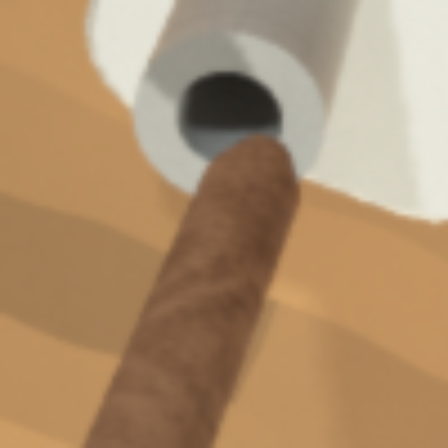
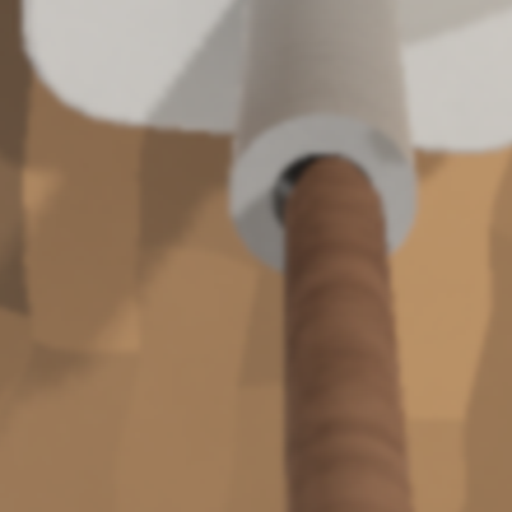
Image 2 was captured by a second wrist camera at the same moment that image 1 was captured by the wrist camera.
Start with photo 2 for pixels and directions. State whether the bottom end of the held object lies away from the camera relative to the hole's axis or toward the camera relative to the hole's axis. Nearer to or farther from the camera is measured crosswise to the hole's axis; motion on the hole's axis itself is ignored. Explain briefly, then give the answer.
Photo 2: tip at (332, 183), hole at (323, 199)
Photo 1: tip at (262, 161), hole at (229, 119)
Let g be the gap along the axis, d the offset away from photo 2's camera, and s the offset to the right in photo 2
s ≈ 0.7 mm
In photo 2 it looks -1.2 mm out along the axis: 0.47 g + 0.88 d = -1.2
In photo 1 it looks 3.2 mm across the axis (right is positive): -1.0 d + 0.07 s = 3.2
Solving: g = 3.3 mm, d = -3.2 mm
=> toward
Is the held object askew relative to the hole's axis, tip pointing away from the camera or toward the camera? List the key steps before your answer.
If it were straight, the held object would be seen about 28° from end-on
It's seen about 30° from end-on
Its back end leans 30 - 28 = 2° away from the camera, so its tip points toward the camera
=> toward
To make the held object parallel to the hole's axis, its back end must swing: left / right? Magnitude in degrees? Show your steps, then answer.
Tip at (332, 183)
30 mm back along its center line: (345, 439)
If it were straight, that would be at (337, 422)
The difference has a component of 7.5 px right
At about 17.09 px/mm, that's 7.5 / 17.09 = 0.4 mm
Its back end leans asin(0.4 / 30) = 1° that way, so its tip points left
=> left, 1°
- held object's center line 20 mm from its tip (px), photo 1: (203, 311)
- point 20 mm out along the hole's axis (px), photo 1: (180, 260)
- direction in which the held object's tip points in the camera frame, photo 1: [0.04, -0.39, 0.92]
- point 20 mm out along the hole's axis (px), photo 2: (324, 343)
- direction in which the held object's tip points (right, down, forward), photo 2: [-0.02, -0.42, 0.91]
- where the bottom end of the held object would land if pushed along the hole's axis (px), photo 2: (332, 161)
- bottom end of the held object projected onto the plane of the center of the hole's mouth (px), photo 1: (269, 138)
